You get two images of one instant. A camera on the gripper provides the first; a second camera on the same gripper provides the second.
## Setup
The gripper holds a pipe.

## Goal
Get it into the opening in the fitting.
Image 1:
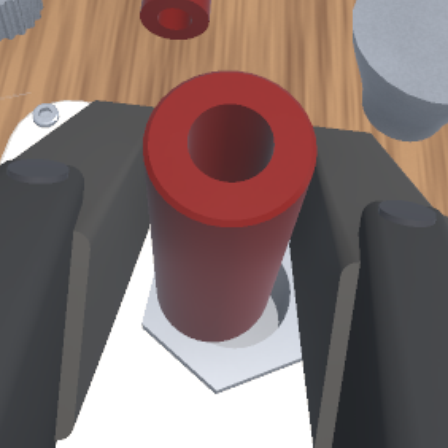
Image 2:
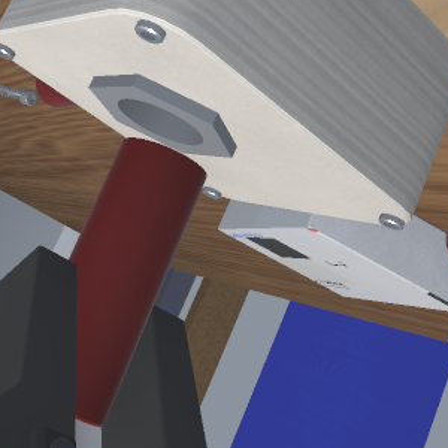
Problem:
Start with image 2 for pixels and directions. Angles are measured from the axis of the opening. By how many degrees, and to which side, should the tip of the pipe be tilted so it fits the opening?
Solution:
1.5° to the right

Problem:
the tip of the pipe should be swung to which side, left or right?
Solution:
right

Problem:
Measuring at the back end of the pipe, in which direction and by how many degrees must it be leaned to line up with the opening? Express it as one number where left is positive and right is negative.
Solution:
+1.5°

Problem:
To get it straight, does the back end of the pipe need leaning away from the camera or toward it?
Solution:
Away from the camera

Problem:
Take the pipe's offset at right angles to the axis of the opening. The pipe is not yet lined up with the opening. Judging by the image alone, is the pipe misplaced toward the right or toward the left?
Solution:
Toward the right

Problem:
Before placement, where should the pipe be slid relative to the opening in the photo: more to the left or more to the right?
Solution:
It should be slid more to the left.

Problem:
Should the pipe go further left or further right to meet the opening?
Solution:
left

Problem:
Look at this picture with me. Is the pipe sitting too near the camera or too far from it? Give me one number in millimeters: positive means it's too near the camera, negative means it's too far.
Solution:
-0.7 mm

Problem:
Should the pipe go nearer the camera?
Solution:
Yes

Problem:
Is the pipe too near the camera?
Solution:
No
